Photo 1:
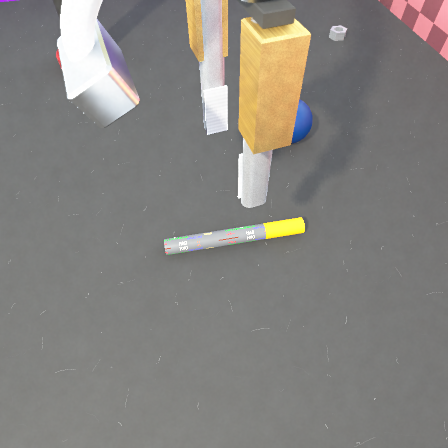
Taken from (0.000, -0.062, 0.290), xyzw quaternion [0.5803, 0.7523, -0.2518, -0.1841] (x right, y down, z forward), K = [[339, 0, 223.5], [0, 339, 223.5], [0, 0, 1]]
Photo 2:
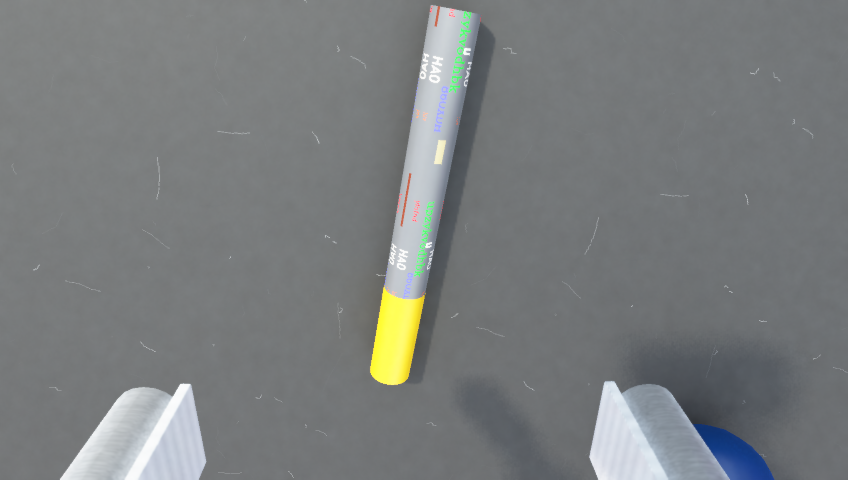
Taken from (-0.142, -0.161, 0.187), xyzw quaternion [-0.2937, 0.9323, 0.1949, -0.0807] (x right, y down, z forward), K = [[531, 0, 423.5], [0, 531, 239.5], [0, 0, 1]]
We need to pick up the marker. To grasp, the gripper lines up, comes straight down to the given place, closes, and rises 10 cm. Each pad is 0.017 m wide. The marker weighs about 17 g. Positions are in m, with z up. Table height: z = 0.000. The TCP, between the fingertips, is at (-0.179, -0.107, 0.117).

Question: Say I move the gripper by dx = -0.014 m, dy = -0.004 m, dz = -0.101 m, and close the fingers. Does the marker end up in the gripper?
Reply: No

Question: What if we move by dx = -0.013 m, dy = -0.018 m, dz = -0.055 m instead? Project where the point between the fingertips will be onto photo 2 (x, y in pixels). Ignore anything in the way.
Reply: (483, 247)
